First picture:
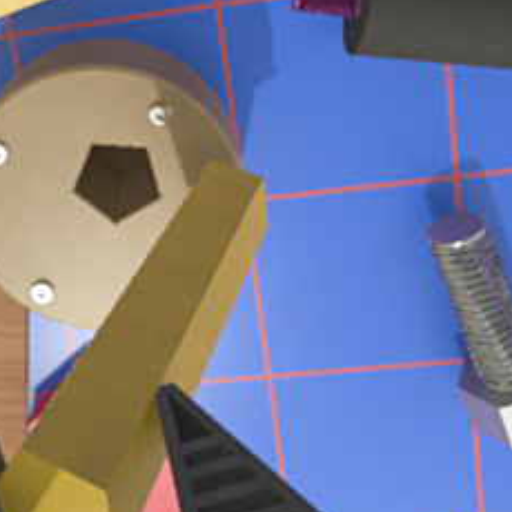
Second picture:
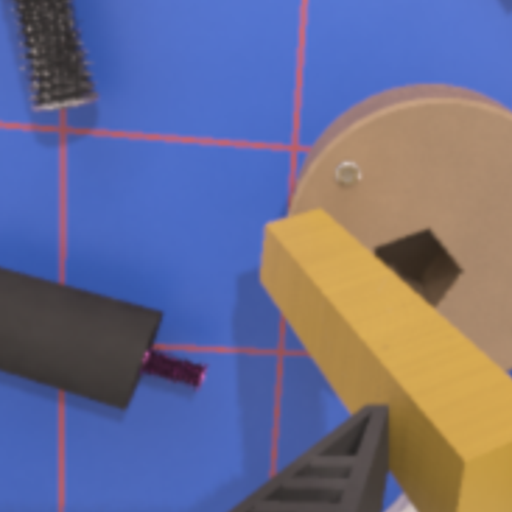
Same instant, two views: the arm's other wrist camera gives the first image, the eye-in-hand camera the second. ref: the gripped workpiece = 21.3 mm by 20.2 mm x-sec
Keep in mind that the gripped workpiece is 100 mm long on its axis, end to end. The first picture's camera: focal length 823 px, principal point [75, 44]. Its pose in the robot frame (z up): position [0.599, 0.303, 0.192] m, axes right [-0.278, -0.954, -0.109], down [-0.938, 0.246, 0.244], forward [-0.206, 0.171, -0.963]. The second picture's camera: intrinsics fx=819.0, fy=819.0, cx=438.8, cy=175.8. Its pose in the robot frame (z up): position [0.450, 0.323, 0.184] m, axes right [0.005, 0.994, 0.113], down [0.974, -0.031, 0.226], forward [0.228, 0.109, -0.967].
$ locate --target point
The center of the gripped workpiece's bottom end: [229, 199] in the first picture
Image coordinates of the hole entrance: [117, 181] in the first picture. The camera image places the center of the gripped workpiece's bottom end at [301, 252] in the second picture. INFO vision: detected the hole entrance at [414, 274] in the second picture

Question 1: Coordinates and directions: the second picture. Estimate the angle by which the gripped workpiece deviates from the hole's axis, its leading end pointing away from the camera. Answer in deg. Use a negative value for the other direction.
-2
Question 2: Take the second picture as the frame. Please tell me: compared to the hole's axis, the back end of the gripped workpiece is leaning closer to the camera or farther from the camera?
farther
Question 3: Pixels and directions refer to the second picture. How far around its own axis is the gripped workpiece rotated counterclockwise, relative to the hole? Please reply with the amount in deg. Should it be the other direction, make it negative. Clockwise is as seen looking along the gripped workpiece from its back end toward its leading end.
-9
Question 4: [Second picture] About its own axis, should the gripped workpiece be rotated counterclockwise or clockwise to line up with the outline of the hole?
counterclockwise
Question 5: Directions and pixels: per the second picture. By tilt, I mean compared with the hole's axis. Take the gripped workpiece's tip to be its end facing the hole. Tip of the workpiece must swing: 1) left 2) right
2
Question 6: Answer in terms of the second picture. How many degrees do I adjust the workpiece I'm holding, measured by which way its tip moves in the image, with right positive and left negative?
18°
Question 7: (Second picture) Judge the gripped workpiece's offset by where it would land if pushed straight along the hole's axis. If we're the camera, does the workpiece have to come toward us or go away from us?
away from us
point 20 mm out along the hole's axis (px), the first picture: [112, 215]
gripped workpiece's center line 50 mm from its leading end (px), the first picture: [165, 314]
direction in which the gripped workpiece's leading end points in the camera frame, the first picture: [0.41, -0.29, 0.86]
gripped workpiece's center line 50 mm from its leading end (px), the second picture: [378, 339]
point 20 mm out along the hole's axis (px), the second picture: [422, 305]
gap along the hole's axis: 6 mm
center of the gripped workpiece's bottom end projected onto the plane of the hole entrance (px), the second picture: [302, 244]
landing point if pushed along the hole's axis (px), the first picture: [227, 189]
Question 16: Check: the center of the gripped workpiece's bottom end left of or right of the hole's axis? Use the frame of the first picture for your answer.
right
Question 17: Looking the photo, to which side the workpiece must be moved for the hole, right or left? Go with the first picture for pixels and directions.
Left
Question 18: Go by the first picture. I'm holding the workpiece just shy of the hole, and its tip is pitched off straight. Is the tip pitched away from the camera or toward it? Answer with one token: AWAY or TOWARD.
TOWARD
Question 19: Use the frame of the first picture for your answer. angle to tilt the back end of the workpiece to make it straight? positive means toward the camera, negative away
+3°
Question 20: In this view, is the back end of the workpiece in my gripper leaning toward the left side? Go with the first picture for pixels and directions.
Yes
